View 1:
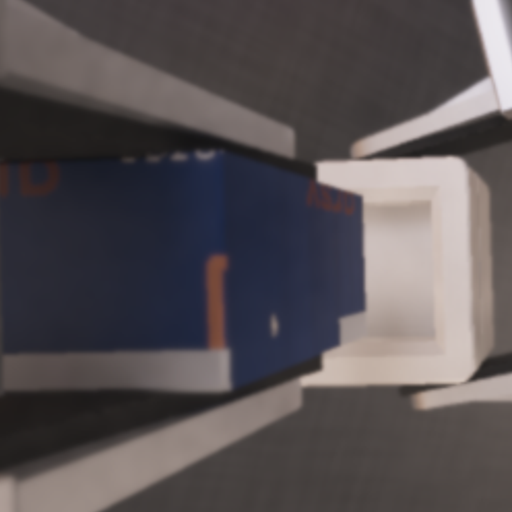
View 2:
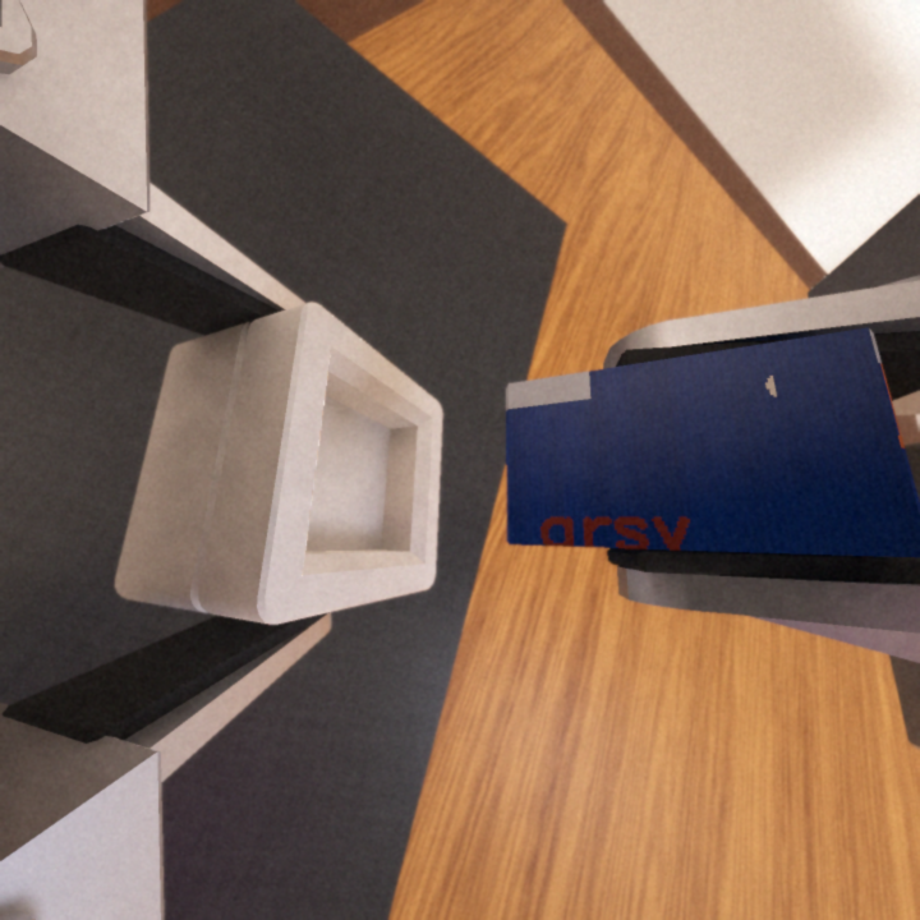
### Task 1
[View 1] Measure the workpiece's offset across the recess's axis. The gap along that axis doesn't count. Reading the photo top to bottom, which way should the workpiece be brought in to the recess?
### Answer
Toward the bottom
